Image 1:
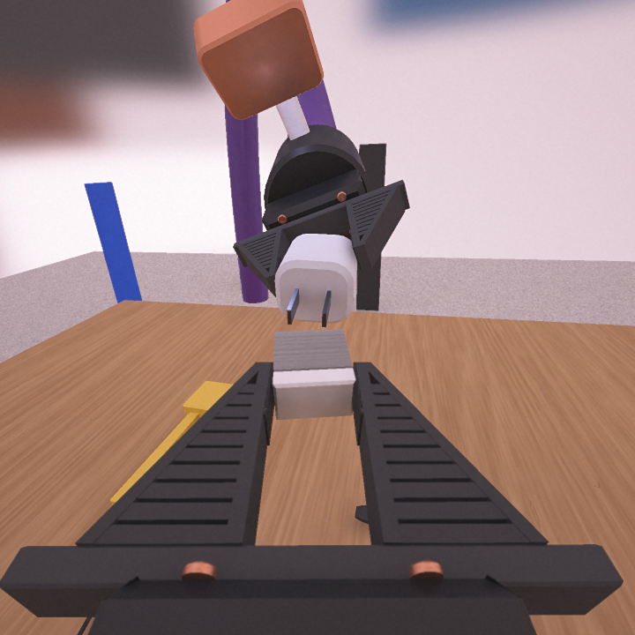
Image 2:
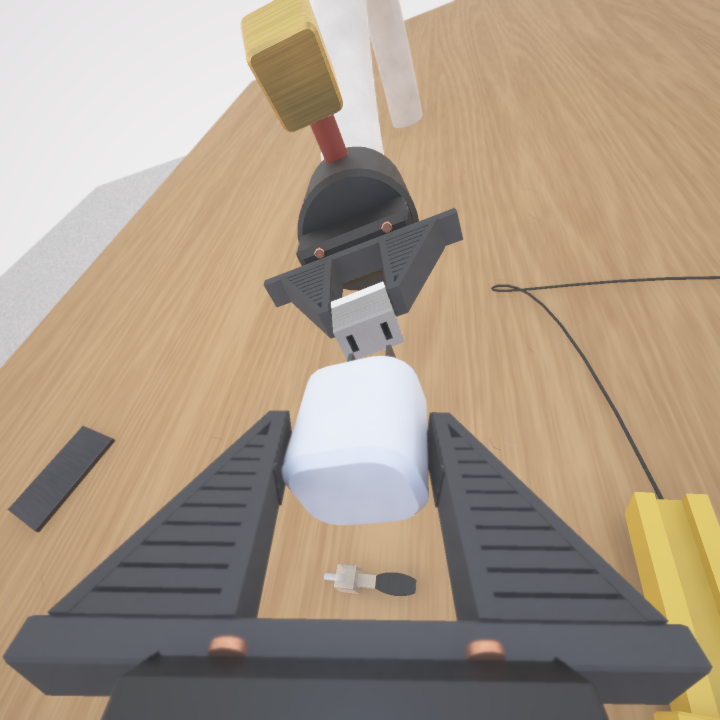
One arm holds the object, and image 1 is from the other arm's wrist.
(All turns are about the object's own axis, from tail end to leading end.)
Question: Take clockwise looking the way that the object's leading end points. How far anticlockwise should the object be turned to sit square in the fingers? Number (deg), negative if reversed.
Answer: -21
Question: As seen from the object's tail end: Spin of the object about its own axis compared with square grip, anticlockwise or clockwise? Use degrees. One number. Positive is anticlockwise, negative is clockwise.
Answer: +21
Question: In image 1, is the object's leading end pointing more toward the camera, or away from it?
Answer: toward
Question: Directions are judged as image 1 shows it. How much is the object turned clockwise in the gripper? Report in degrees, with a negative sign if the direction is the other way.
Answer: +21
